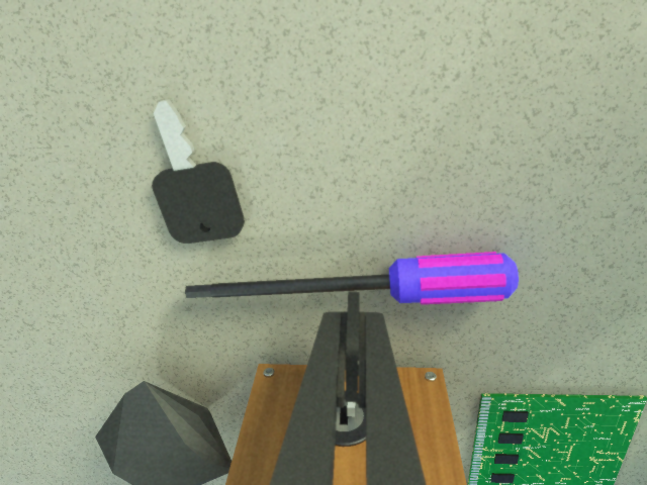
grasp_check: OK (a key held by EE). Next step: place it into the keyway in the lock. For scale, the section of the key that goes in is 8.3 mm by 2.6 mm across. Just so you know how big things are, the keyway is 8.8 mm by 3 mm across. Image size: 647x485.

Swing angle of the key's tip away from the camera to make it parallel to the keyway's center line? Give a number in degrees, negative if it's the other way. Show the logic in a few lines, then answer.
Tip at (351, 413)
30 mm back along its center line: (352, 358)
If it were straight, that would be at (350, 350)
The difference has a component of 7.7 px closer to the camera
At about 2.12 px/mm, that's 7.7 / 2.12 = 3.6 mm
Its rear end leans asin(3.6 / 30) = 7° that way, so its tip points farther from the camera
Final answer: -7
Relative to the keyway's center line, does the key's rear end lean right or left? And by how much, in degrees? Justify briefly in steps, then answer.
Tip at (351, 413)
30 mm back along its center line: (352, 358)
If it were straight, that would be at (350, 350)
The difference has a component of 1.7 px right
At about 3.06 px/mm, that's 1.7 / 3.06 = 0.6 mm
Its rear end leans asin(0.6 / 30) = 1° that way, so its tip points left
Final answer: 1° right
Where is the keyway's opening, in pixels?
(343, 415)
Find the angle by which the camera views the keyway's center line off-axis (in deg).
41
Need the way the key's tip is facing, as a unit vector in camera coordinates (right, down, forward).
[0.02, 0.81, 0.58]
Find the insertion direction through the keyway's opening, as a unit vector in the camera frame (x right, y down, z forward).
[0.04, 0.88, 0.48]
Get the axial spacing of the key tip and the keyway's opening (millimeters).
1.3
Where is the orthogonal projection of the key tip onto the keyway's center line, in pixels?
(343, 412)
